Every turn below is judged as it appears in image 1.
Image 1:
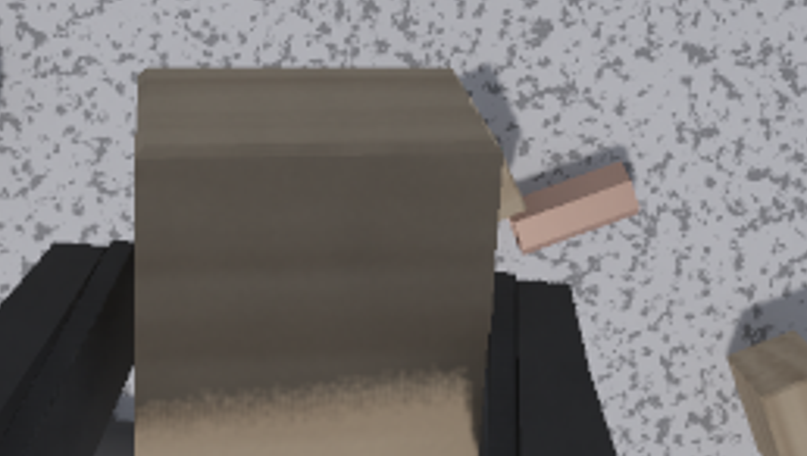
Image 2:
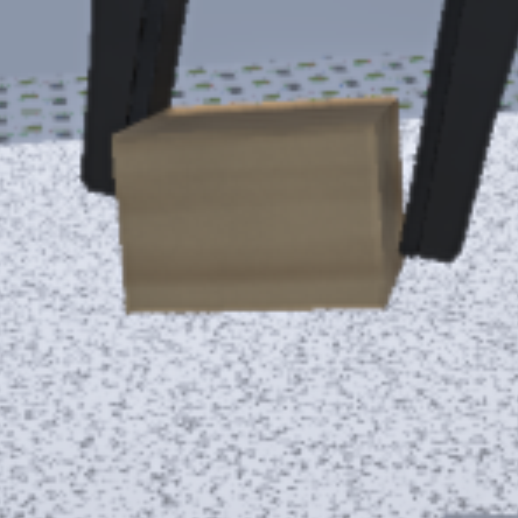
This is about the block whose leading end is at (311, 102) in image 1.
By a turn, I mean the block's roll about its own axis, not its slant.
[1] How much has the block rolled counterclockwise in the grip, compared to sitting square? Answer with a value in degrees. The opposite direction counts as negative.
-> 13
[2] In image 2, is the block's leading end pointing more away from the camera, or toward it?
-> Toward
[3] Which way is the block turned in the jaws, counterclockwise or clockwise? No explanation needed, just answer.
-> Counterclockwise
